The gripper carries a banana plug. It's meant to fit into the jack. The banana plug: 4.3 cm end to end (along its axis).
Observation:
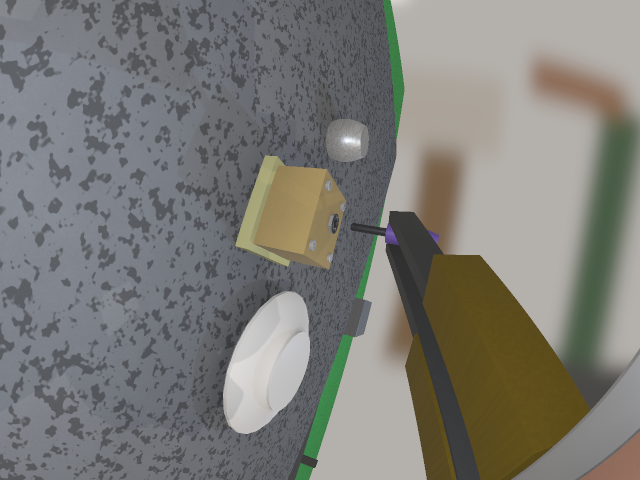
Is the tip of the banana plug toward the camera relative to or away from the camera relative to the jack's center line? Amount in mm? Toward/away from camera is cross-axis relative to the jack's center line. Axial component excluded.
0 mm
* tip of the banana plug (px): (351, 226)
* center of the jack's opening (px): (335, 223)
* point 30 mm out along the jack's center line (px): (394, 233)
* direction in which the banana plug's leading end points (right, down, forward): [-0.92, -0.18, 0.36]
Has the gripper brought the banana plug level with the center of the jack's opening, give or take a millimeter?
no
